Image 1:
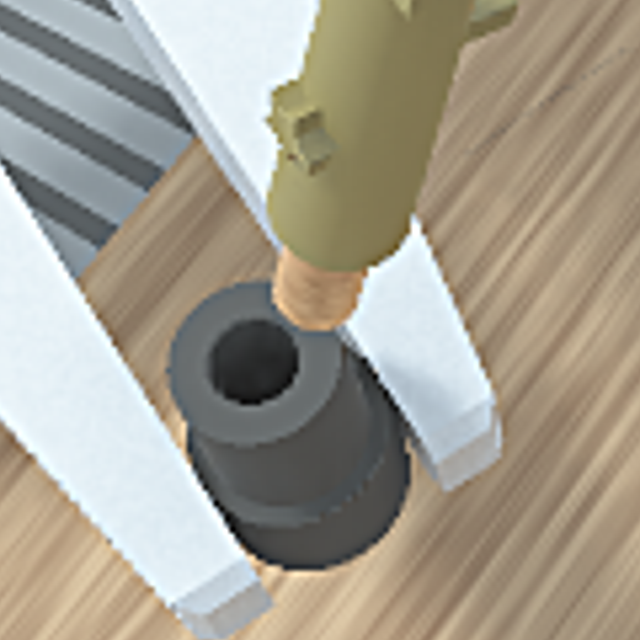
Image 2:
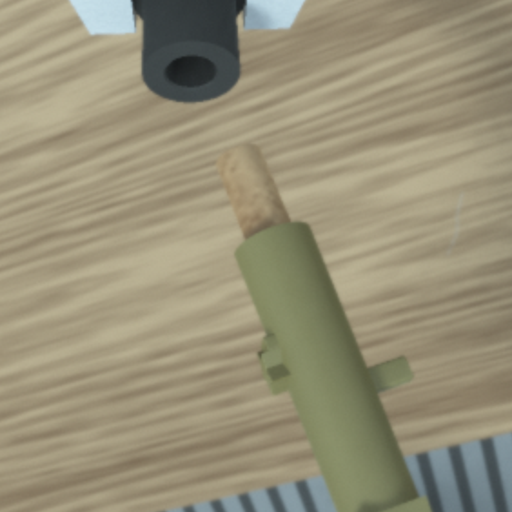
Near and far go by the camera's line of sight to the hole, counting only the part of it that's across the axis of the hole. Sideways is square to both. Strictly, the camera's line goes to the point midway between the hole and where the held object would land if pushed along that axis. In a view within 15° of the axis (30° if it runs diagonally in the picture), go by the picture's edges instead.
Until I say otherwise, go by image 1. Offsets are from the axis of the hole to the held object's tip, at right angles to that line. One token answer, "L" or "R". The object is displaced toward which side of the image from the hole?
R
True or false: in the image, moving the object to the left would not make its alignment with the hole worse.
True
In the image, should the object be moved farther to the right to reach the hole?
No
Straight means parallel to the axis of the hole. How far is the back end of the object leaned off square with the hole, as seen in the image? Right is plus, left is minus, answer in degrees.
18°
